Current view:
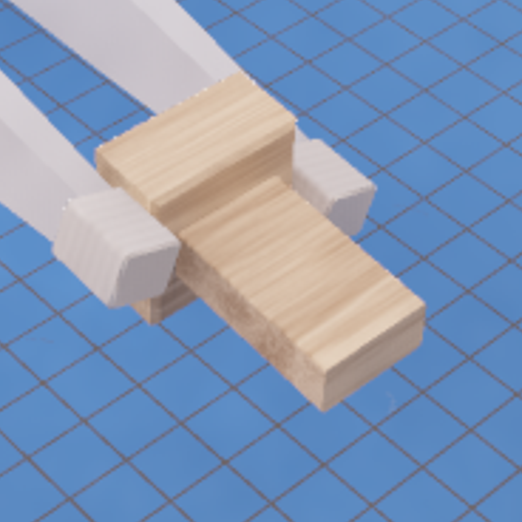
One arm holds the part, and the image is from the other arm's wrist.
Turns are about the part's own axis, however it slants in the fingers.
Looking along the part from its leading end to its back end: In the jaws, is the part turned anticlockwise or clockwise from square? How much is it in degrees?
Anticlockwise, 20°
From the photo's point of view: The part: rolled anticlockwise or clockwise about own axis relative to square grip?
Anticlockwise
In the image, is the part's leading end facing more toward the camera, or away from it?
Toward
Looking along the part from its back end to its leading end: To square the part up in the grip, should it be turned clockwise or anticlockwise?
Anticlockwise
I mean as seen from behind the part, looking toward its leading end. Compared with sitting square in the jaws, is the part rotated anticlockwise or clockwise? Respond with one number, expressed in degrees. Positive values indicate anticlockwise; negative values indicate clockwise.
-20
